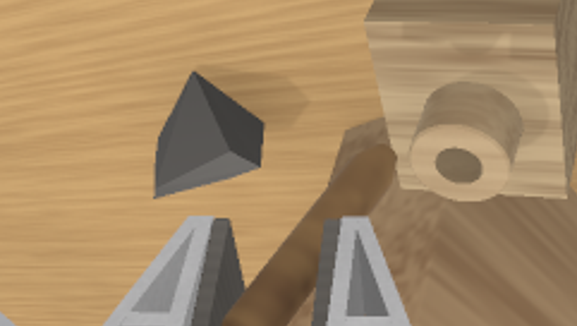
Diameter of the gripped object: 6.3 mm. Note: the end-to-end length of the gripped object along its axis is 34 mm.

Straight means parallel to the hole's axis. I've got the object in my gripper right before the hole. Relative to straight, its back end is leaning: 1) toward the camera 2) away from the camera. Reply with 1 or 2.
2
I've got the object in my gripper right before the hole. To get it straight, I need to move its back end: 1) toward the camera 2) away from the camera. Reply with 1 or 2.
1
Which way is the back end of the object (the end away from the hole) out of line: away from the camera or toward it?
Away from the camera
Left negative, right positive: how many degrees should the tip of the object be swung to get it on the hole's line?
-14°
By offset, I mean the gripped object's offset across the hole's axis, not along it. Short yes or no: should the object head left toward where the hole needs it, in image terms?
No
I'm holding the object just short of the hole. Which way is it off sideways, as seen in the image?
Left.
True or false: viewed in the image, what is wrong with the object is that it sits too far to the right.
False
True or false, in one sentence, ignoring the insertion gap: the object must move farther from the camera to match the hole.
True, it must move farther from the camera.
